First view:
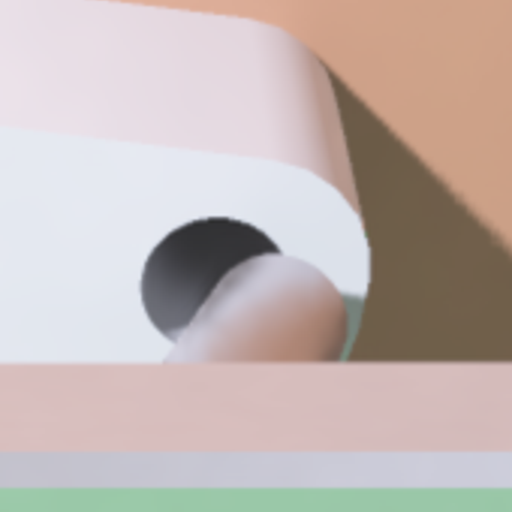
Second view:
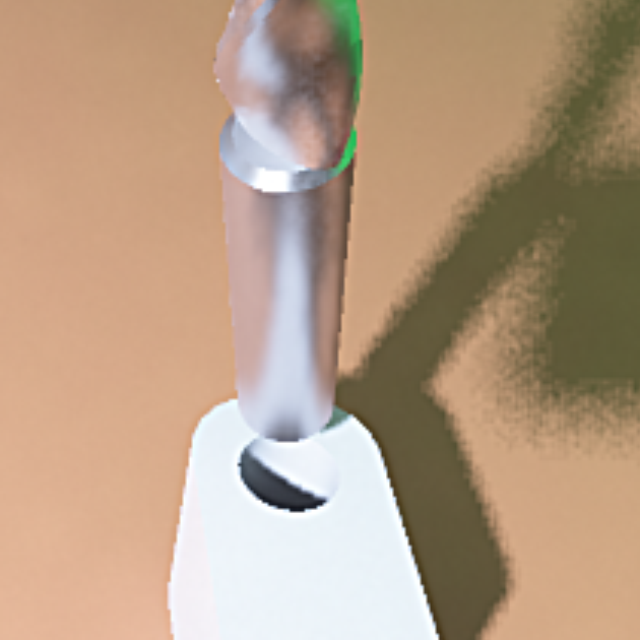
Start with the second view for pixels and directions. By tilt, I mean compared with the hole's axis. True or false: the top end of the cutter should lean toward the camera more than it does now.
False
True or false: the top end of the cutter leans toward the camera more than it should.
True
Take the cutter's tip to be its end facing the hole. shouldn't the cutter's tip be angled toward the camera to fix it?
yes
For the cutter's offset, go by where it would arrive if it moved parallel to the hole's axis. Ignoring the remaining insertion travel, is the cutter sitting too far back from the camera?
Yes.
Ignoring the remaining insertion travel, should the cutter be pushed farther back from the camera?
No.
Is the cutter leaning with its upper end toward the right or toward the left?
Its upper end is leaning toward the left.
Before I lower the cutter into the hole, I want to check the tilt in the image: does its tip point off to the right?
Yes
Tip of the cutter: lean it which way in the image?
Left
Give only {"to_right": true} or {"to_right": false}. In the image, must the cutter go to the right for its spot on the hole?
{"to_right": true}
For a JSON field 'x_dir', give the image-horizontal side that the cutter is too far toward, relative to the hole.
left
